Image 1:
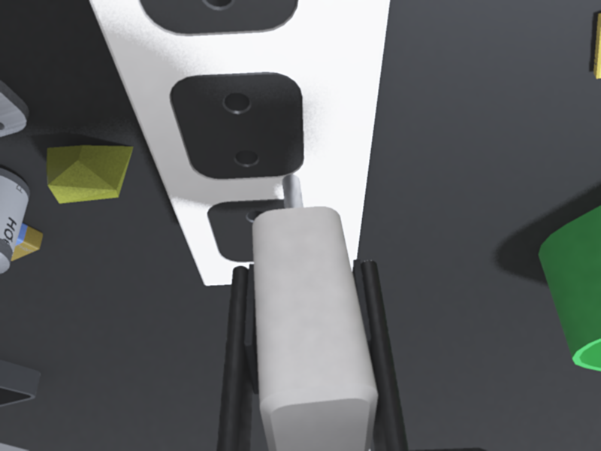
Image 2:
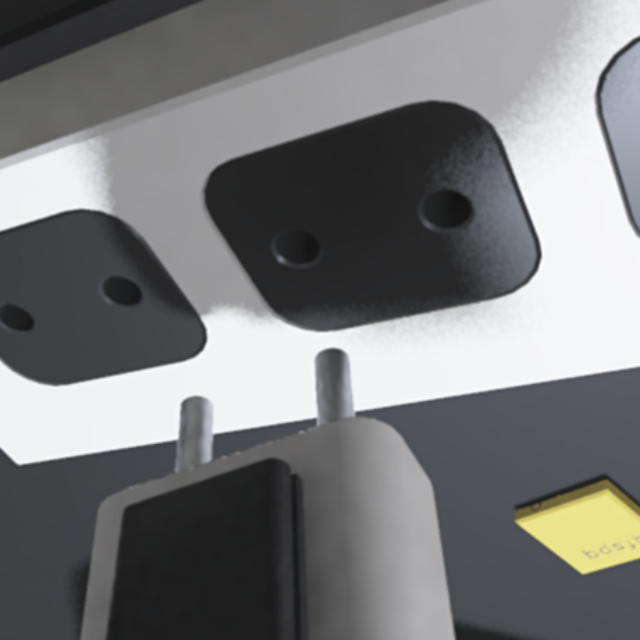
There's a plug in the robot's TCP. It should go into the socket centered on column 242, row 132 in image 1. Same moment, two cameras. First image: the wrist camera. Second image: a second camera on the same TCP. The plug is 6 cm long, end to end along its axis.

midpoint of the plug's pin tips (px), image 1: (292, 208)
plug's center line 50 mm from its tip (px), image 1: (314, 391)
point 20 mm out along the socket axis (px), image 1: (240, 202)
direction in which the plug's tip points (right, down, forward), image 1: [-0.09, -0.71, 0.70]
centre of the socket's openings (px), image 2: (368, 231)
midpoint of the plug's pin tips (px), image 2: (262, 380)
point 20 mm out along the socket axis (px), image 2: (343, 357)
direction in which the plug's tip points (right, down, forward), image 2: [0.00, -0.73, 0.68]
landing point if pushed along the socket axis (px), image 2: (278, 322)
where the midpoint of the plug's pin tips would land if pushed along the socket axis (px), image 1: (291, 176)
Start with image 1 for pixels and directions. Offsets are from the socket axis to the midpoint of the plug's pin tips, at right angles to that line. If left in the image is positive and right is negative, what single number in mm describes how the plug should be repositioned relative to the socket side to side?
+12.1 mm
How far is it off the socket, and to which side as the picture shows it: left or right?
12.1 mm to the right
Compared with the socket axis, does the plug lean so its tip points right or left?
left
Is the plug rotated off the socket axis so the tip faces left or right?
left
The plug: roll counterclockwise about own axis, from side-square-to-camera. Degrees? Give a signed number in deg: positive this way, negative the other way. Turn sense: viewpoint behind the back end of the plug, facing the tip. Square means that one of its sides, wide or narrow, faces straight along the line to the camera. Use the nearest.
-2
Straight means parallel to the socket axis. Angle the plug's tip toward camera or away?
toward
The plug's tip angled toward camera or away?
away
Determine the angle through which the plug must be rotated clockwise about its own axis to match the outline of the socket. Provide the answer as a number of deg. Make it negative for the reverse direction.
0
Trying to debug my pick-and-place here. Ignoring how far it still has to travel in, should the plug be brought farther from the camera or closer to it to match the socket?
Closer
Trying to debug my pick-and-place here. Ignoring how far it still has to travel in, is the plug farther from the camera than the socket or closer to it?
Farther
